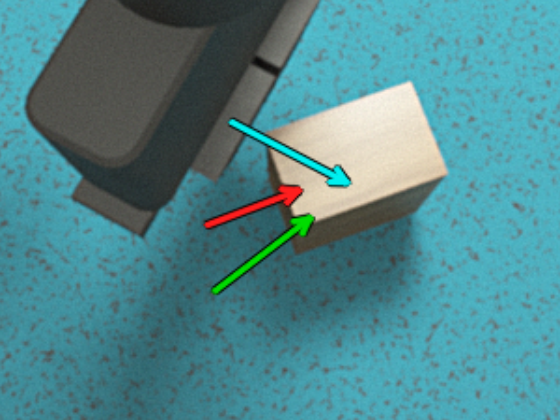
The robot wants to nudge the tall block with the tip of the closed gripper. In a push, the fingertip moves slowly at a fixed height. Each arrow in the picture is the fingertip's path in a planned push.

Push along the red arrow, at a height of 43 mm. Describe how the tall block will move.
It slides along with almost no turn.

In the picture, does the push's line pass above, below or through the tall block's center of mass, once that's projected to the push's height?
Through it

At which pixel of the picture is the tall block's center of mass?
(348, 176)

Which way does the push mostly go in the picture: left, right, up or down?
right
